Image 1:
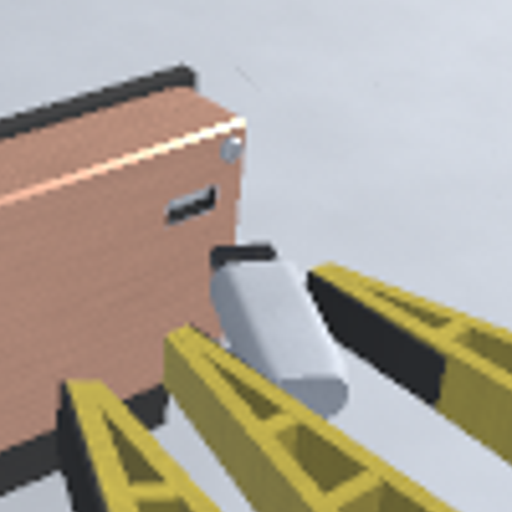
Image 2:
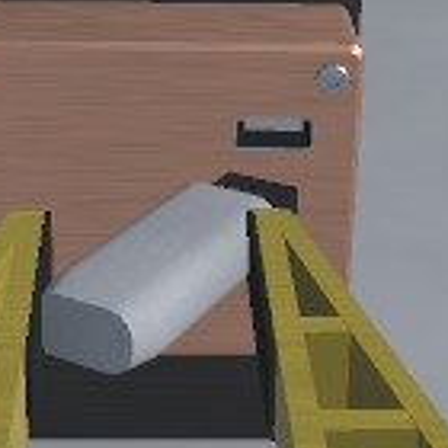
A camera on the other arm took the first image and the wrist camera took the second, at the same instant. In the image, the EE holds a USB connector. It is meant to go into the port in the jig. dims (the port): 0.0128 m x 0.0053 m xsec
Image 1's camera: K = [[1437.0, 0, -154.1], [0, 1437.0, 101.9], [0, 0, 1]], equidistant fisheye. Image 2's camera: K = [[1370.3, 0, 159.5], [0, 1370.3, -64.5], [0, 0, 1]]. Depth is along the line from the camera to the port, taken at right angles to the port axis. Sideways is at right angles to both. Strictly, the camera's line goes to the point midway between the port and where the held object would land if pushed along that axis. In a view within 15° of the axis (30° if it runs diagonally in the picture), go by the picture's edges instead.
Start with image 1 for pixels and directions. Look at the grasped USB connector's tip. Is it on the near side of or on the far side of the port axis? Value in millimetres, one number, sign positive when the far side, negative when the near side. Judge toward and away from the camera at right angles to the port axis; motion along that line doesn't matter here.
-2

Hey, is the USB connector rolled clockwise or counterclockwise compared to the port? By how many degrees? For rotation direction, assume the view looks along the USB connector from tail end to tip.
1.2 degrees counterclockwise

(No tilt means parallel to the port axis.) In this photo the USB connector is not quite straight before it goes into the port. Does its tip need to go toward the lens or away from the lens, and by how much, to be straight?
Toward the lens, 27.2°

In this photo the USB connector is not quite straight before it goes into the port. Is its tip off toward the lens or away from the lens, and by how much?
Away from the lens, 27.2°

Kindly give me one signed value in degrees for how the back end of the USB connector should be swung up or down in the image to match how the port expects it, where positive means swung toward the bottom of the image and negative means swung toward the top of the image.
-14.7°
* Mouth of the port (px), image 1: (191, 205)
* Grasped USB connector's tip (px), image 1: (240, 254)
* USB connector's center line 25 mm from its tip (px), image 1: (269, 318)
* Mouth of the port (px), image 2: (274, 133)
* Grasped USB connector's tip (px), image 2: (262, 192)
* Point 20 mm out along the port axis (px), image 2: (285, 192)
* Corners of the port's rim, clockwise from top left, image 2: (236, 119), (312, 119), (311, 148), (235, 147)
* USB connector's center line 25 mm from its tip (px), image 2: (186, 251)
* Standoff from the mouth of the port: 19 mm
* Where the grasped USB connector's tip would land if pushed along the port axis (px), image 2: (253, 137)
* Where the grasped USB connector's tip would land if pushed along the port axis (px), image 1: (178, 213)
